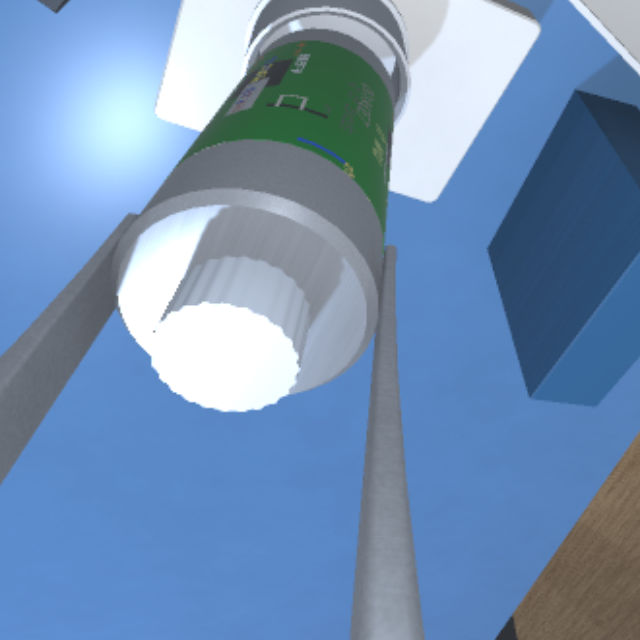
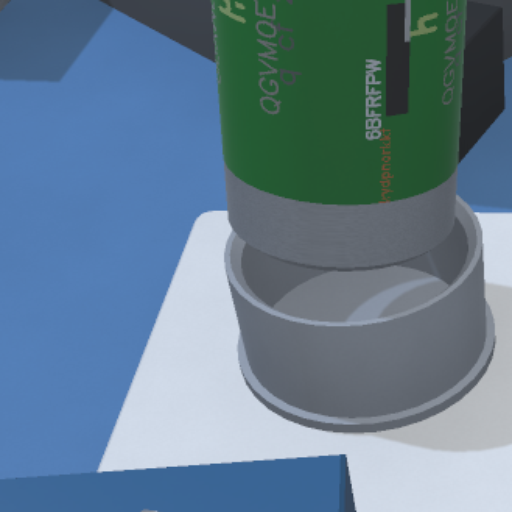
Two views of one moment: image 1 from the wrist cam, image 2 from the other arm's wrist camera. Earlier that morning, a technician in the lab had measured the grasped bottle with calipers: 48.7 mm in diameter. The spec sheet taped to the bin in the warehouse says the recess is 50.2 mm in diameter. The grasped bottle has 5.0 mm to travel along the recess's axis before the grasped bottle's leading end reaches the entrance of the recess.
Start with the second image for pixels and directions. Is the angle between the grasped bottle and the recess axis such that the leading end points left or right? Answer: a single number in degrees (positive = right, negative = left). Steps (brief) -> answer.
Leading end at (343, 220)
30 mm back along its center line: (341, 86)
If it were straight, that would be at (324, 95)
The difference has a component of 18.2 px right
At about 5.02 px/mm, that's 18.2 / 5.02 = 3.6 mm
Its back end leans asin(3.6 / 30) = 7° that way, so its leading end points left
So: -7

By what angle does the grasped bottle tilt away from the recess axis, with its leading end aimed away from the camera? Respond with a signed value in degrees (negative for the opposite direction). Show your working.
If it were straight, the grasped bottle would be seen about 55° from end-on
It's seen about 63° from end-on
Its back end leans 63 - 55 = 8° farther from the camera, so its leading end points closer to the camera
So: -8

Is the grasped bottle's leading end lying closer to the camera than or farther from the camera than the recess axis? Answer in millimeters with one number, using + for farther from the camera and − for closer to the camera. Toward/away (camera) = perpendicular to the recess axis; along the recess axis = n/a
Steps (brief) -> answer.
The second image: leading end at (343, 220), recess at (354, 242)
The first image: leading end at (322, 99), recess at (327, 88)
Let g be the gap along the axis, d the offset away from the second image's camera, and s the offset to the right in the second image
s ≈ -1.8 mm
In the second image it looks 4.9 mm out along the axis: 0.81 g + 0.58 d = 4.9
In the first image it looks -1.6 mm across the axis (right is positive): -0.99 d + 0.11 s = -1.6
Solving: g = 5.0 mm, d = 1.4 mm
So: 1.4
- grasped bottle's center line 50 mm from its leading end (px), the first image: (296, 169)
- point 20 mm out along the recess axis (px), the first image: (326, 118)
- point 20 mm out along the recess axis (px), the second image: (343, 163)
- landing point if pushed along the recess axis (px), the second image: (345, 239)
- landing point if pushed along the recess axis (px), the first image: (322, 92)
